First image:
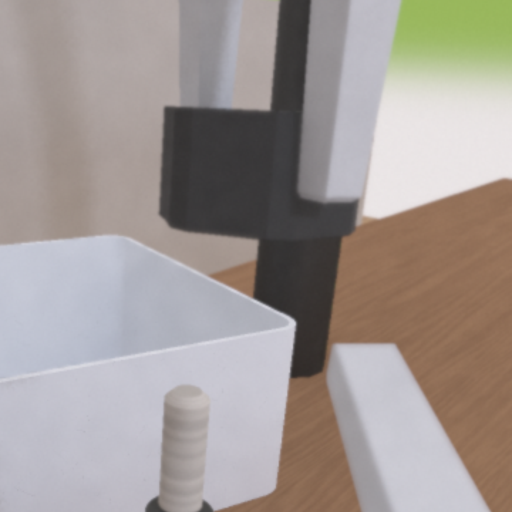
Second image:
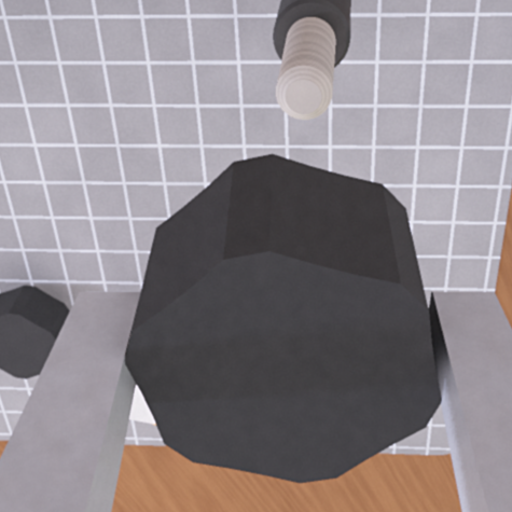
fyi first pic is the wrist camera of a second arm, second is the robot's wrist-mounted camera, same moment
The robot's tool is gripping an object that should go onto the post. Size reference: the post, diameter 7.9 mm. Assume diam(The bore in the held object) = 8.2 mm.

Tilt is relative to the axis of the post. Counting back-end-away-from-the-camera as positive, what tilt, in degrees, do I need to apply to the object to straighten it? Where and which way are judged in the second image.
-1.5 degrees
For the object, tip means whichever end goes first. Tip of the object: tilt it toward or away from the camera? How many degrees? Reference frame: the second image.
Away, 1.5°
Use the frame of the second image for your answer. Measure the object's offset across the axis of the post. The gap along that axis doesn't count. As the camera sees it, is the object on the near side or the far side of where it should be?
the far side
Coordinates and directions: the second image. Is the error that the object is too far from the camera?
Yes
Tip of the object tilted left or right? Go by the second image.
Left
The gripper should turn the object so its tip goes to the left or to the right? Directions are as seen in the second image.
So the tip goes to the right.
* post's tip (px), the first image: (187, 390)
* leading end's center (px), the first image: (253, 224)
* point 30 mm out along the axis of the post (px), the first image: (199, 216)
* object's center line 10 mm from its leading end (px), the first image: (258, 160)
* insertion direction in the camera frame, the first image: [-0.04, 0.93, 0.37]
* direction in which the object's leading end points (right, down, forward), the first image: [-0.04, 0.95, 0.30]
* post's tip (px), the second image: (303, 97)
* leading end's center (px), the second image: (286, 273)
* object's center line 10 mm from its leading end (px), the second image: (286, 331)
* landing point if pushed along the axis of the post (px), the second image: (300, 161)
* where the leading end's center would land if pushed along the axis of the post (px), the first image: (238, 383)
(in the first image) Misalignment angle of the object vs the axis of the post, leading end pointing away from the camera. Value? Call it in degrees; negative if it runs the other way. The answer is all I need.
-4.5
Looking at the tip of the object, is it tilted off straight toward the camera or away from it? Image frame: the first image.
Toward
